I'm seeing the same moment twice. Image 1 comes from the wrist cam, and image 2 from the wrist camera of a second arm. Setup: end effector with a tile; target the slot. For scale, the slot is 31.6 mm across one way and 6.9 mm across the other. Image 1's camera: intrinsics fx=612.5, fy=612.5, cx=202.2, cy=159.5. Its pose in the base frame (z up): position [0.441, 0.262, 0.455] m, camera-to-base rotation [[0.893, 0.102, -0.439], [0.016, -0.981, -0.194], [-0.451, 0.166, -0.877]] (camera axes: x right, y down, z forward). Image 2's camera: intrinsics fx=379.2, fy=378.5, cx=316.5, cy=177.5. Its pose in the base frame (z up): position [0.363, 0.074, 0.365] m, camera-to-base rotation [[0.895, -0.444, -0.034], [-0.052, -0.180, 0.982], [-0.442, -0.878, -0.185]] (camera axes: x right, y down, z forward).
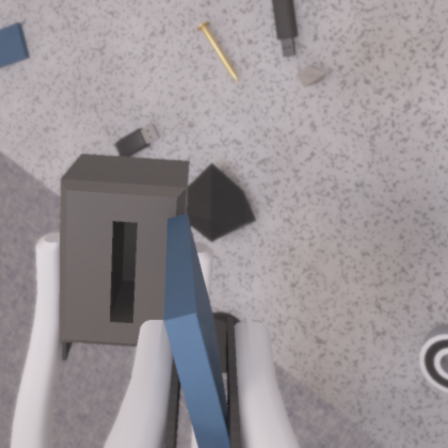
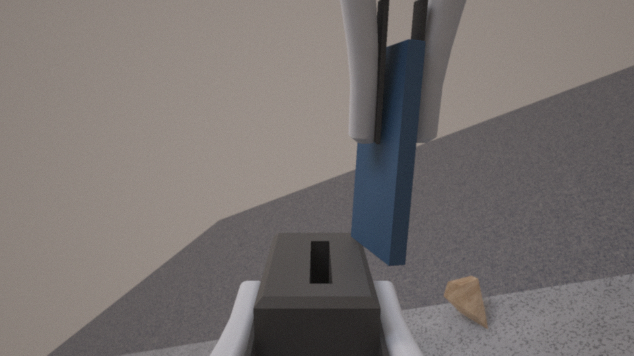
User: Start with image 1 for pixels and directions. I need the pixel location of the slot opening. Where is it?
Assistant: x=123, y=273

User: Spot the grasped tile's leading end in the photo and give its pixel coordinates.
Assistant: x=190, y=266

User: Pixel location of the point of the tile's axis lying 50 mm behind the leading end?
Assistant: x=197, y=349

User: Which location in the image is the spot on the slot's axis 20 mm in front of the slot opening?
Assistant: x=112, y=307

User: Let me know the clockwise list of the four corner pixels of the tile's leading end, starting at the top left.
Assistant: x=167, y=218, x=187, y=213, x=213, y=313, x=193, y=318

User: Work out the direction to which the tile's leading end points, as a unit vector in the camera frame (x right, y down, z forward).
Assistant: [-0.05, -0.16, 0.99]

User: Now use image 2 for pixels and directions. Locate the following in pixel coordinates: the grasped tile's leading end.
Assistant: x=375, y=249

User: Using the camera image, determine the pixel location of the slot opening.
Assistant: x=320, y=259

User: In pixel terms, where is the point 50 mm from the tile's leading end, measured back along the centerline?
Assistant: x=386, y=103

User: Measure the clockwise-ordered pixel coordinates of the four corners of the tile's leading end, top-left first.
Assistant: x=350, y=236, x=364, y=236, x=405, y=265, x=388, y=266

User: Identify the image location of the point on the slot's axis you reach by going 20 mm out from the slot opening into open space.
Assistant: x=320, y=203

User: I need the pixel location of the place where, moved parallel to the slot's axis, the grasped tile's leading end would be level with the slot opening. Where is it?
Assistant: x=375, y=254

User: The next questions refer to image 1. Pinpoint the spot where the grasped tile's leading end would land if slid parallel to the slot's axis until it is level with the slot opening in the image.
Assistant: x=190, y=264

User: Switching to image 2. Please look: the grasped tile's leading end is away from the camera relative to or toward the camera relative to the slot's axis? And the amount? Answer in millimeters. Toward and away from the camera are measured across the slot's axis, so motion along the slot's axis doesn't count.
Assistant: Away, 6.0 mm

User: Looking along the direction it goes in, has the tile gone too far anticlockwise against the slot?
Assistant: Yes

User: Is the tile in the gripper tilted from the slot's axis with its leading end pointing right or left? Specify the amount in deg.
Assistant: Left, 3°

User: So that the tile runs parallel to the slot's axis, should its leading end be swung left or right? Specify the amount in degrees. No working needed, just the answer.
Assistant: Right, 3°

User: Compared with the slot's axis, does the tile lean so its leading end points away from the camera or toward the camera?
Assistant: Toward

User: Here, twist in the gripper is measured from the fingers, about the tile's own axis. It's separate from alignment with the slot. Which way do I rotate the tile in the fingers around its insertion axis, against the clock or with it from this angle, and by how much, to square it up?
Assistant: With the clock, 15°

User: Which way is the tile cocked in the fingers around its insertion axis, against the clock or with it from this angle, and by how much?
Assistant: Against the clock, 15°

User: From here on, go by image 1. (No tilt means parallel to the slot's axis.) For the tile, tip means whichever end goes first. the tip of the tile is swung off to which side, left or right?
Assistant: left

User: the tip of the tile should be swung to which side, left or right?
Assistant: right
